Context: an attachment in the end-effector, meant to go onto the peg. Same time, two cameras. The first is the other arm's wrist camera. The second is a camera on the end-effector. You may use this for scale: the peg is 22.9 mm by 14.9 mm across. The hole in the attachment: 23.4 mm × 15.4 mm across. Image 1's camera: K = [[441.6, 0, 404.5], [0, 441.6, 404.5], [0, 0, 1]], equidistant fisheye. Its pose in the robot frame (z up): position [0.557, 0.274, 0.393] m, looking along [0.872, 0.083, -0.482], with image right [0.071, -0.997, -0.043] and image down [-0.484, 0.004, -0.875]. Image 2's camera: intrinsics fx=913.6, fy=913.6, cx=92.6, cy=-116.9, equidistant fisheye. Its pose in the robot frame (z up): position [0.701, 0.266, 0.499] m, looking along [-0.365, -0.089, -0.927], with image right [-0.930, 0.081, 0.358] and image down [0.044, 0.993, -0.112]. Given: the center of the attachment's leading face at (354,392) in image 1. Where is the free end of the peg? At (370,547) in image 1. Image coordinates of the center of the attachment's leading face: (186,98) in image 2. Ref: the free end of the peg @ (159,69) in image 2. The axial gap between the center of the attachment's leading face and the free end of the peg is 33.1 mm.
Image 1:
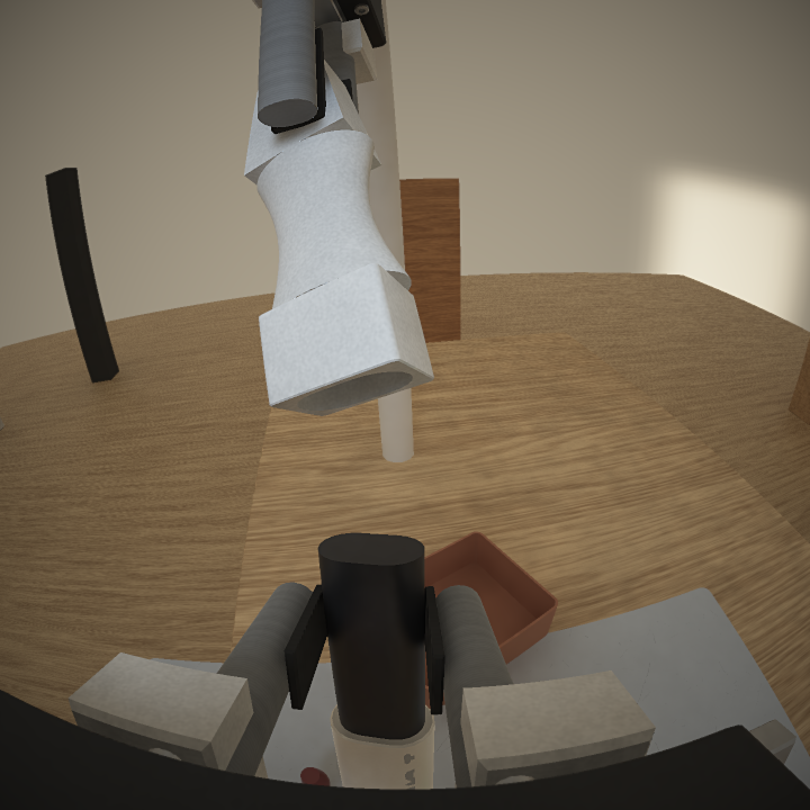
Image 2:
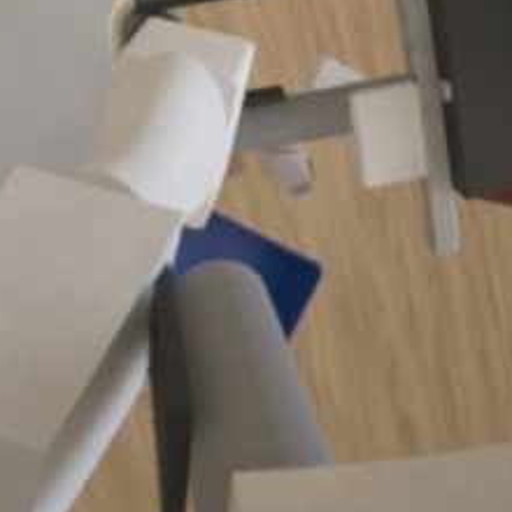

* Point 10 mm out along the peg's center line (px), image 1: (368,504)
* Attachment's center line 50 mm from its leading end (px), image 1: (317,191)
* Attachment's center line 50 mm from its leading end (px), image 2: (102,248)
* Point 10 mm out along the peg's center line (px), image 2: (162,75)
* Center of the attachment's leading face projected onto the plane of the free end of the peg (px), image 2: (173,74)
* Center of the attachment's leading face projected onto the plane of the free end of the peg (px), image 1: (361,553)
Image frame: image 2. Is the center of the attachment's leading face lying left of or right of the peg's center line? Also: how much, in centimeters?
Right, 0.3 cm
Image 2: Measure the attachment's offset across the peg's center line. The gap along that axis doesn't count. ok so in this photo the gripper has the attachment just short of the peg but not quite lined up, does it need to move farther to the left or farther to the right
farther to the left
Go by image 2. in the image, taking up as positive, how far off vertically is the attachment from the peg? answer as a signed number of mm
-1 mm
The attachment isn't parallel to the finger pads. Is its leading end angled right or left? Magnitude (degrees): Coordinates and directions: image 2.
Right, 16.9 deg
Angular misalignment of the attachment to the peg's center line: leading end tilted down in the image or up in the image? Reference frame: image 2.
Up
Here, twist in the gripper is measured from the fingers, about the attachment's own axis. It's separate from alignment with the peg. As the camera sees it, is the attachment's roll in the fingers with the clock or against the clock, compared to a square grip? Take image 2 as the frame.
with the clock
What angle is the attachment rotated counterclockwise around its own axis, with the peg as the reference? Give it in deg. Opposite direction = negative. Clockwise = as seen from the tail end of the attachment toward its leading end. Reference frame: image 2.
-10.8
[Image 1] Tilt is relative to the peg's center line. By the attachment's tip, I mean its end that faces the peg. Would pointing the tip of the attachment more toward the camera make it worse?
Yes
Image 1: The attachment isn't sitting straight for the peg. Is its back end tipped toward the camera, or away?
Away
